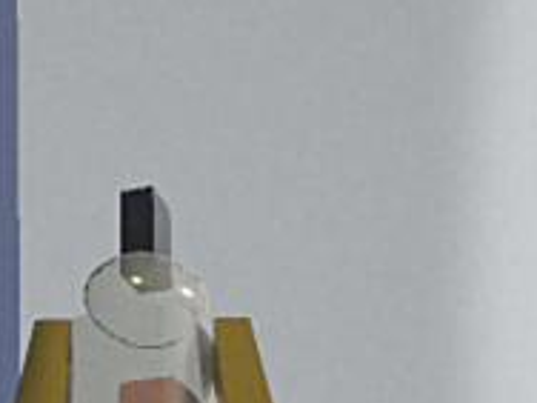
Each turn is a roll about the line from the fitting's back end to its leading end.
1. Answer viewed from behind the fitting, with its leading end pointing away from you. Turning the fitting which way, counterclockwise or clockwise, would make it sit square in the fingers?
Clockwise
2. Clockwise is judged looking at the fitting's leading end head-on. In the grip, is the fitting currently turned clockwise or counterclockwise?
Clockwise
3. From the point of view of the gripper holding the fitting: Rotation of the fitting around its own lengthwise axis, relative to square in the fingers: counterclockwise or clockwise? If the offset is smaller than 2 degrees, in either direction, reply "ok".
Counterclockwise
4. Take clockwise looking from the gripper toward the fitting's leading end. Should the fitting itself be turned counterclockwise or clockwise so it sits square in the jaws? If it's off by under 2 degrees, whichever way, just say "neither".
Clockwise
